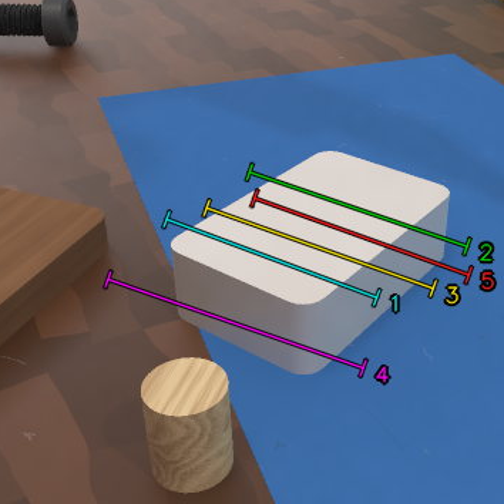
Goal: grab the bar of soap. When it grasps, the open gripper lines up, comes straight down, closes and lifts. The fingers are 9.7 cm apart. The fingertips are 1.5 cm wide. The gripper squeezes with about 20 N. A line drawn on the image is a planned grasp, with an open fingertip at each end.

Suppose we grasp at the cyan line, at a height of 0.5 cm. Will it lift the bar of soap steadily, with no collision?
No.
